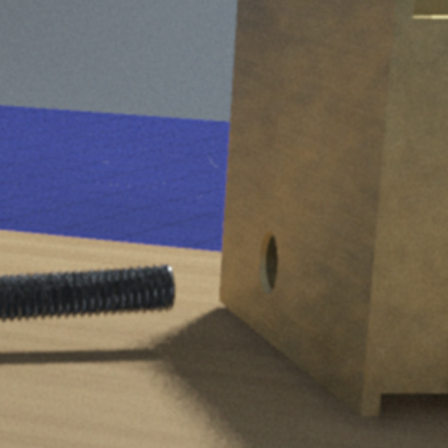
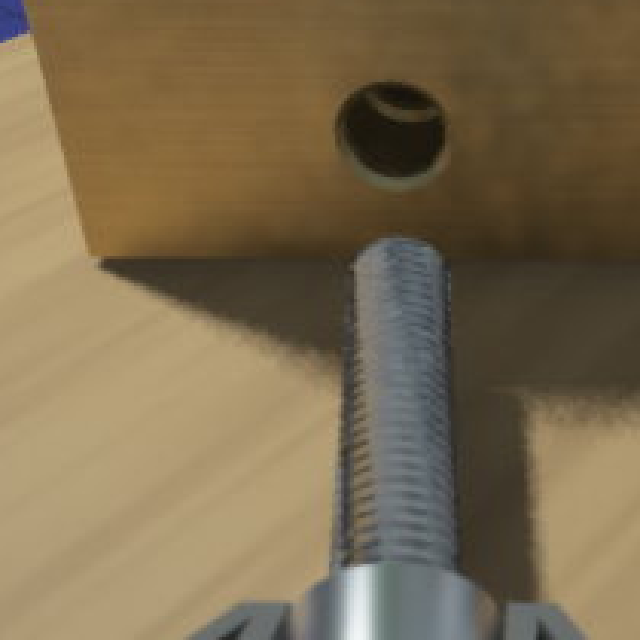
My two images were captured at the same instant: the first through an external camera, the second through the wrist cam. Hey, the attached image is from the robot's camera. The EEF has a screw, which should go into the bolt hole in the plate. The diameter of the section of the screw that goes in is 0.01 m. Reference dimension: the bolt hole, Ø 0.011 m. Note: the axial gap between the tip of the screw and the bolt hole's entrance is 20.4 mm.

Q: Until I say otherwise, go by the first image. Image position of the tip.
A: (168, 288)

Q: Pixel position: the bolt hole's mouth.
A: (268, 262)

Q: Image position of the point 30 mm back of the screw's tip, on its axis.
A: (22, 297)

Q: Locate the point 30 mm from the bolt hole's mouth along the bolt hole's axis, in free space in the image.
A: (119, 263)

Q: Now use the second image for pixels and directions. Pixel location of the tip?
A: (400, 276)

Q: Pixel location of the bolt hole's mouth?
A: (394, 137)

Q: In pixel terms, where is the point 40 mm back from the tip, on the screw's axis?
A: (395, 588)

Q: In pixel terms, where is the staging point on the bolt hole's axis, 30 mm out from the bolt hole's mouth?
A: (361, 291)

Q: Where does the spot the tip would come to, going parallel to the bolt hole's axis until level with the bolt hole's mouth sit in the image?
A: (417, 175)

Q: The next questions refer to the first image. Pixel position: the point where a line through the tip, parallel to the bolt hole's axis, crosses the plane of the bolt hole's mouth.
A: (269, 287)

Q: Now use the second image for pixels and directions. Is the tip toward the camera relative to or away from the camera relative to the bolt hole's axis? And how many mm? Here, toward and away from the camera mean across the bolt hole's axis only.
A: away, 4.0 mm

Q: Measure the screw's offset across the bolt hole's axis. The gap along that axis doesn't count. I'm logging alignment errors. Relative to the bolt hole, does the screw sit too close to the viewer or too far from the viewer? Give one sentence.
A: It sits too far from the viewer.

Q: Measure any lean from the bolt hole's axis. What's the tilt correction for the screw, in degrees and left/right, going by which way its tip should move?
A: 5° right

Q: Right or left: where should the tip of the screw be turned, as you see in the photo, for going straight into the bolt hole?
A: right

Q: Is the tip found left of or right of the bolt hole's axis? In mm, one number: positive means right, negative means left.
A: 3.3
